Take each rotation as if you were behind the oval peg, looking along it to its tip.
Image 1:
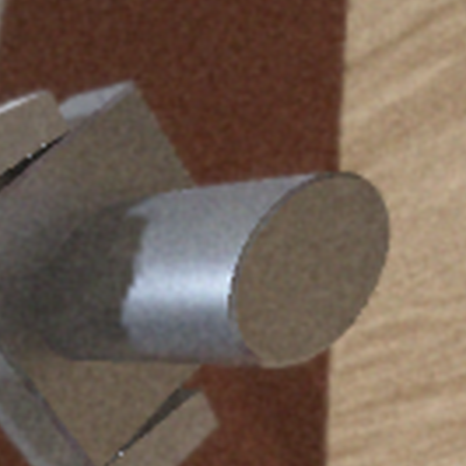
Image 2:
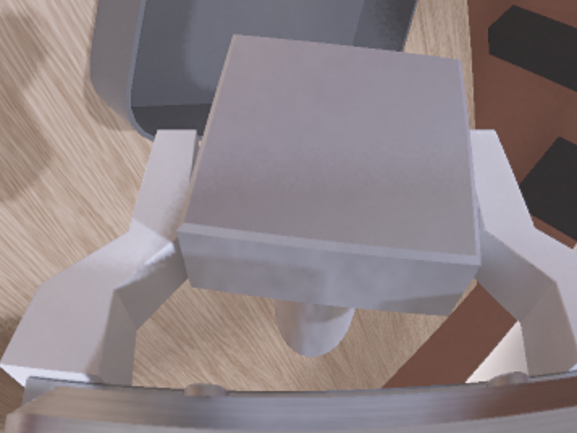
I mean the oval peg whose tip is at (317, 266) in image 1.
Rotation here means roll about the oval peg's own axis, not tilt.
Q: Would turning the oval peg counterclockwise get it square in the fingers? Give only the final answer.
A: Yes
